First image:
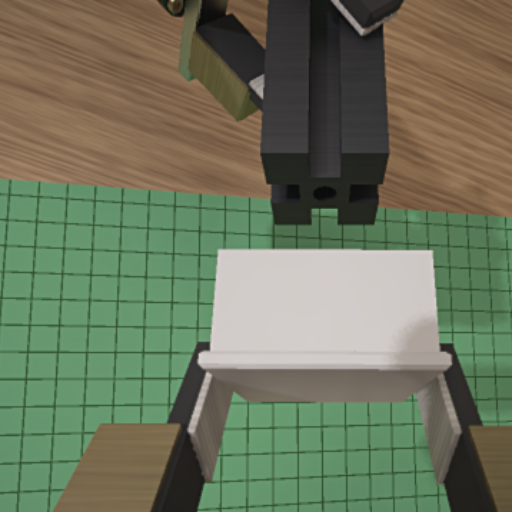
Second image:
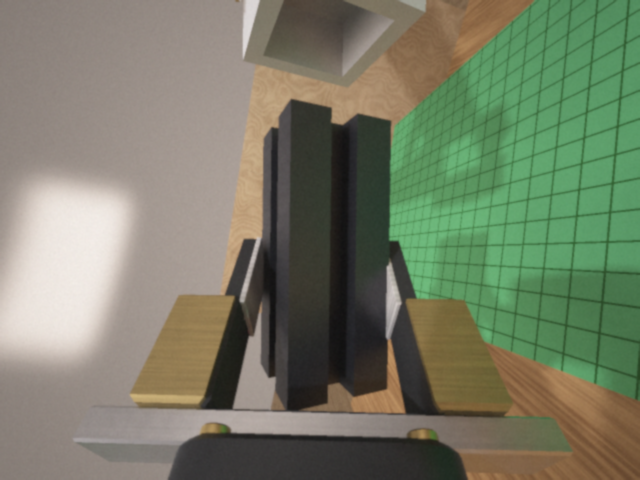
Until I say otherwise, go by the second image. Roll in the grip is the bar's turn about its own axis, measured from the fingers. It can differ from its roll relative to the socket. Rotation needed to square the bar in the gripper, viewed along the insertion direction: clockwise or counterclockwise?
Counterclockwise
